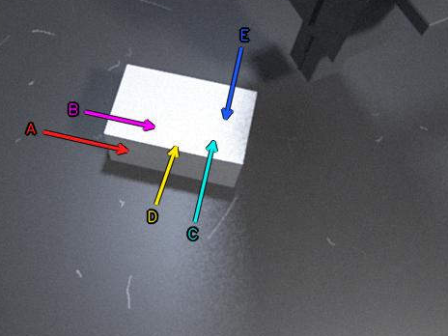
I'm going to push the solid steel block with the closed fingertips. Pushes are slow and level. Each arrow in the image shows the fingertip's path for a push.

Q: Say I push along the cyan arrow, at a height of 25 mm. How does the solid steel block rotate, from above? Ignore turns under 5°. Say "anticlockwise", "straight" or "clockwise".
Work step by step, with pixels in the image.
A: The push goes from (195, 221) to (213, 142).
In the image, it goes mostly up.
The center of mass is at (181, 126). Projected to the push's height, it's at (182, 117).
The push's line passes right of the center of mass.
Pushing up, right of the center of mass, turns it counterclockwise.
Answer: anticlockwise
